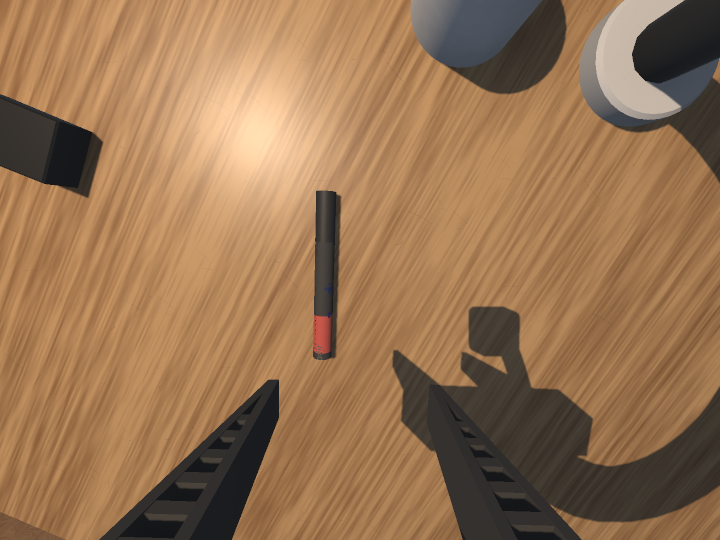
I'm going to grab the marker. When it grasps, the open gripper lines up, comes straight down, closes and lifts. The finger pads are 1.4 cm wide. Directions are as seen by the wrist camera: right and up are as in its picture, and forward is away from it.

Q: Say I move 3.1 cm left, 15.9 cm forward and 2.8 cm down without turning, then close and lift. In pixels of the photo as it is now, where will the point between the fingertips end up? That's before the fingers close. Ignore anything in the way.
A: [321, 353]

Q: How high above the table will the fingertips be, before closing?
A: 0.8 cm

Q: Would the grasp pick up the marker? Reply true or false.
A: true
